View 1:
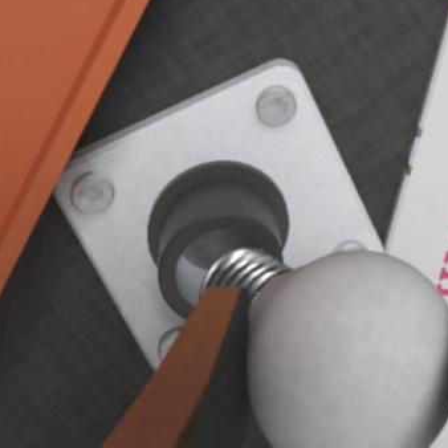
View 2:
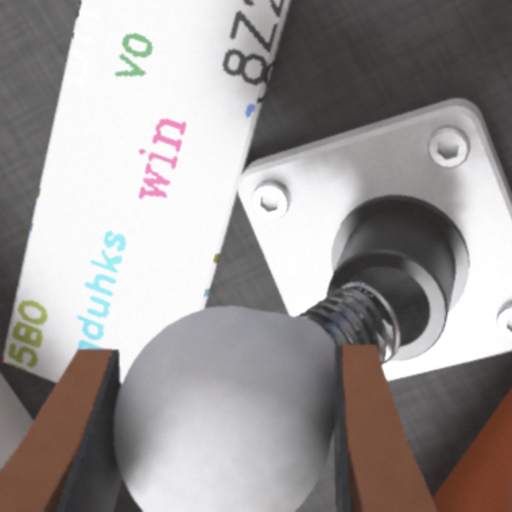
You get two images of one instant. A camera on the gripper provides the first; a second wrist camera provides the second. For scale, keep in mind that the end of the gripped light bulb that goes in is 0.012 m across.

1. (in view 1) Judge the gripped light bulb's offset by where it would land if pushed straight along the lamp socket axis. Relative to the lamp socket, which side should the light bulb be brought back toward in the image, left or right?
Left
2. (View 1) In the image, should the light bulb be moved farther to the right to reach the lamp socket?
No
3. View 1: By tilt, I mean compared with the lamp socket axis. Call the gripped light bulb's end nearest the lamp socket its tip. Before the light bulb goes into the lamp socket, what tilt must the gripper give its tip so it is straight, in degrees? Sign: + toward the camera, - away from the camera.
+2°
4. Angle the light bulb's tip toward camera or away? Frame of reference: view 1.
toward
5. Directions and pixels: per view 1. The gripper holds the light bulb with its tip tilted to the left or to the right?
The tip is tilted to the left.
